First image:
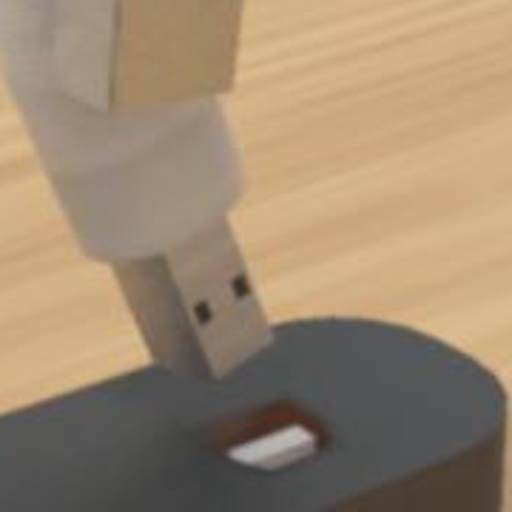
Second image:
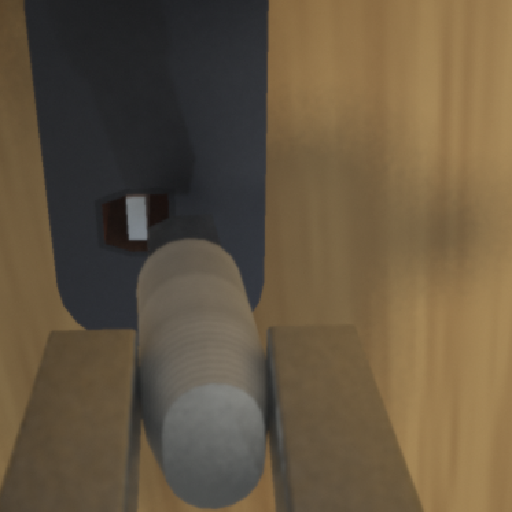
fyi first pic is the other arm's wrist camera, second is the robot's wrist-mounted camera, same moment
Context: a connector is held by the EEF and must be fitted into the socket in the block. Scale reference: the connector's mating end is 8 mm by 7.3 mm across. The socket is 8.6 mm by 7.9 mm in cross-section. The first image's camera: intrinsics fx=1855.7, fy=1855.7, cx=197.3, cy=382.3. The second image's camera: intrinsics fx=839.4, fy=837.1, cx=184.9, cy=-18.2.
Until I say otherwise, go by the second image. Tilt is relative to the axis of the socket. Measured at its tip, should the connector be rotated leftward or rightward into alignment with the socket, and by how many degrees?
Rightward, 3.6°
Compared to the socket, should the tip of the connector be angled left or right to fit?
Right.
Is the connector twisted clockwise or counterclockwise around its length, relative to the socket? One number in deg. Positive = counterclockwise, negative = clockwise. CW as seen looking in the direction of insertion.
0.0
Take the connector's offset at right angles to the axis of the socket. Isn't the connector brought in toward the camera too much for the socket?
Yes
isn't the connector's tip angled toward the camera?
no
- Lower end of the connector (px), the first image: (219, 347)
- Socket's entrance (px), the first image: (271, 435)
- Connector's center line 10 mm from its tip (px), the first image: (174, 238)
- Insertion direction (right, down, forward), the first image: [0.03, 0.88, 0.47]
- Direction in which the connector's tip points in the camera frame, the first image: [0.33, 0.78, 0.53]
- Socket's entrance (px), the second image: (136, 223)
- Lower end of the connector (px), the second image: (180, 249)
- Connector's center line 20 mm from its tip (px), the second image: (196, 346)
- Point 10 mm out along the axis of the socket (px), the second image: (131, 285)
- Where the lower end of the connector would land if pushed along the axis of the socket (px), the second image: (180, 216)
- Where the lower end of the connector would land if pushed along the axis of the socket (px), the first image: (221, 411)
